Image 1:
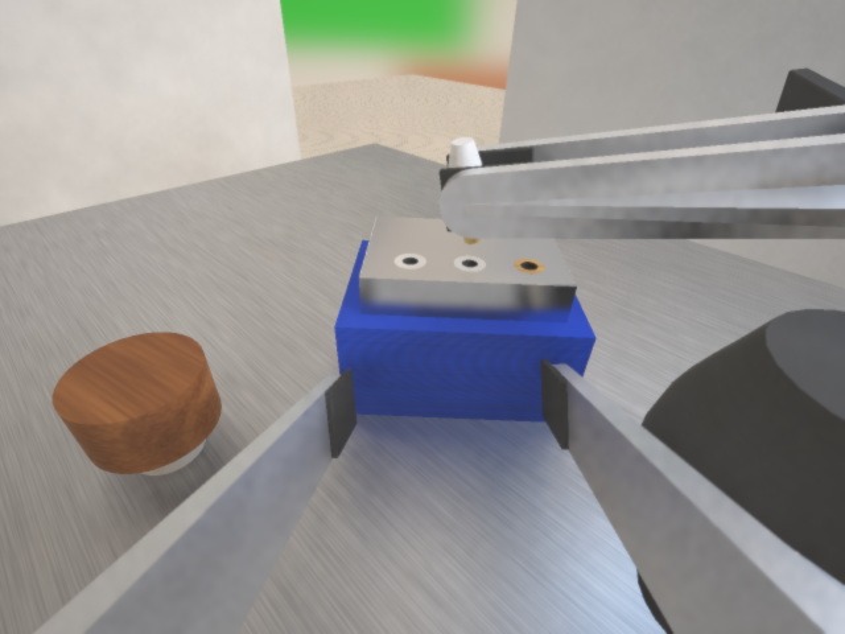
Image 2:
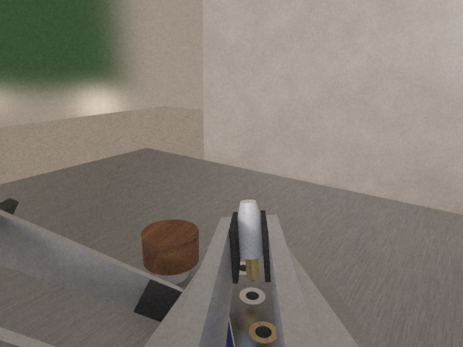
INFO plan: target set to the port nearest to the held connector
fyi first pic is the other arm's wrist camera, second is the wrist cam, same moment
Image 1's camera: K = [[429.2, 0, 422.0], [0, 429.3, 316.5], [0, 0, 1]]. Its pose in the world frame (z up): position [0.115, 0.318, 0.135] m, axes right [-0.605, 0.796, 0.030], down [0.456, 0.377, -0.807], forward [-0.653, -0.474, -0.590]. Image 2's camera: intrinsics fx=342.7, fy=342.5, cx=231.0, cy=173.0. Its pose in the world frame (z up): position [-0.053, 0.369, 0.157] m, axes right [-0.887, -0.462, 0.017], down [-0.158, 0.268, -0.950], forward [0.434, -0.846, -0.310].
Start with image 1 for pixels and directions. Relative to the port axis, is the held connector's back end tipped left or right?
Left

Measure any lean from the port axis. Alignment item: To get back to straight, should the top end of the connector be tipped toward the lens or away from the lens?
The top end should be tipped 5° away from the lens.

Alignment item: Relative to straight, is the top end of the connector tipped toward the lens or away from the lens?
The top end is tipped 5° toward the lens.
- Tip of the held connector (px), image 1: [471, 242]
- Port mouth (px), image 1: [469, 263]
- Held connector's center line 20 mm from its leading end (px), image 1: [466, 187]
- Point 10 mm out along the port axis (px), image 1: [472, 238]
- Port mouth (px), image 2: [252, 295]
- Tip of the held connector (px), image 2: [253, 279]
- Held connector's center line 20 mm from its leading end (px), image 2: [250, 234]
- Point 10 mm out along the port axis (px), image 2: [253, 276]
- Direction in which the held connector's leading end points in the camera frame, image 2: [0.07, 0.99, 0.14]
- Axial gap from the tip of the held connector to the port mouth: 8.5 mm
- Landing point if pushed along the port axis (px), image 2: [252, 295]
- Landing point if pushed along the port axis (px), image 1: [469, 263]
